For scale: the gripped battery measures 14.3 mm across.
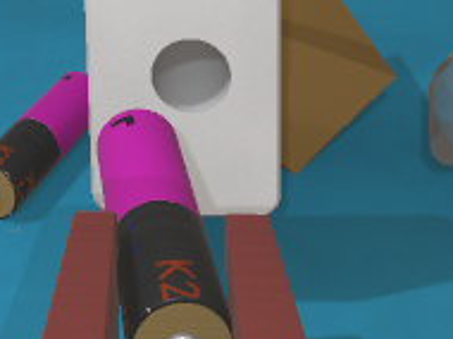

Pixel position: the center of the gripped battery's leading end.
(136, 145)
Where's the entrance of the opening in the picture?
(190, 76)
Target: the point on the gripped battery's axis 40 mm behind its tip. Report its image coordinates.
(170, 297)
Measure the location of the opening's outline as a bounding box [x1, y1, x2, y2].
[151, 39, 230, 112]
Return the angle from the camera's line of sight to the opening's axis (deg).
26.0°
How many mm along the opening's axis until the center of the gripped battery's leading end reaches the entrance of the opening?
16.6 mm
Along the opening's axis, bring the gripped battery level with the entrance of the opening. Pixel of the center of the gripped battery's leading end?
(138, 100)
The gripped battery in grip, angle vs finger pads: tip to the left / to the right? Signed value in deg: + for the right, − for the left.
-7.7
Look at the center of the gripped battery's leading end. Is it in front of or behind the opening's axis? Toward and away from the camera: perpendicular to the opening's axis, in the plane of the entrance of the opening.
behind
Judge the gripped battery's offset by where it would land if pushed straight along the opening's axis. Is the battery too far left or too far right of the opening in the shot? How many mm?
Left, 10.0 mm
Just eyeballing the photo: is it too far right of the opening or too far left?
It's too far left.
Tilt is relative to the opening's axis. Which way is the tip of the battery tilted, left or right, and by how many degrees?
Left, 7.7 degrees
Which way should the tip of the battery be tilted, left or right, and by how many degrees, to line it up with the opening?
Right, 7.7 degrees
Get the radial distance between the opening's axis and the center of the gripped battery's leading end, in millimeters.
11.2 mm
